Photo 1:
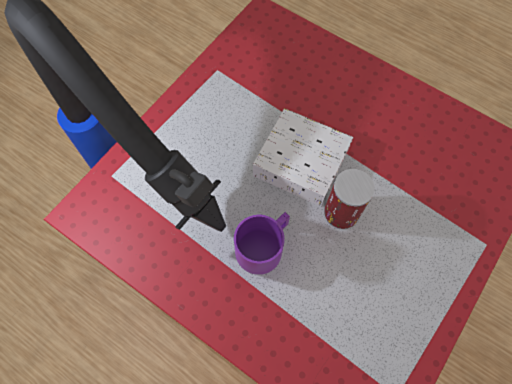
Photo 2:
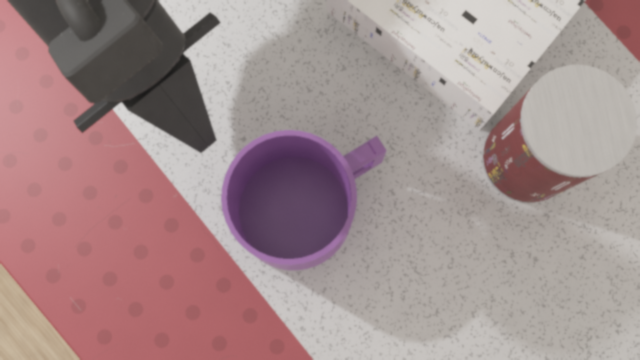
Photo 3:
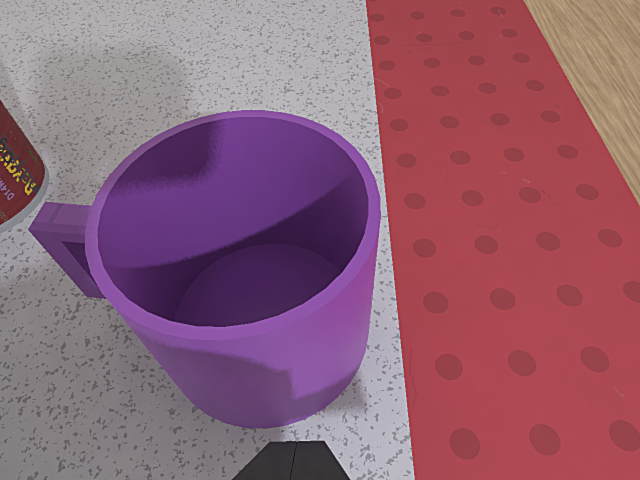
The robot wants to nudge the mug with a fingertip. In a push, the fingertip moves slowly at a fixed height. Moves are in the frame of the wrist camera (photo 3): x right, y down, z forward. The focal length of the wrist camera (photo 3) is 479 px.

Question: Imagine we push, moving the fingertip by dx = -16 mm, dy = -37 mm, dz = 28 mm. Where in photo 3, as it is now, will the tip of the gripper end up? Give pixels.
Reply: (251, 300)

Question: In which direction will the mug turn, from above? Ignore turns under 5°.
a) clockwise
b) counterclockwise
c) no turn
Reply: c

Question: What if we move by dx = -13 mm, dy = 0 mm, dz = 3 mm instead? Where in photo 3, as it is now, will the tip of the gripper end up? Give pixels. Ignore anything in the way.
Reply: (250, 457)

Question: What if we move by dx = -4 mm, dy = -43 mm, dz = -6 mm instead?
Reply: (280, 294)

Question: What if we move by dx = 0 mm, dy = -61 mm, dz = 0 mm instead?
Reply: (298, 220)

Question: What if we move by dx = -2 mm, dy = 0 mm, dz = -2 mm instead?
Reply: (290, 467)

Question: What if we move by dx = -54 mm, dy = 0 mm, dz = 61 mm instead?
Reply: (162, 388)

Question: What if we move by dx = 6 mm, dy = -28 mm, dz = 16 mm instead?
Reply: (323, 338)

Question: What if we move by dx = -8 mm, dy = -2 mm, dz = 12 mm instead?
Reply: (273, 435)
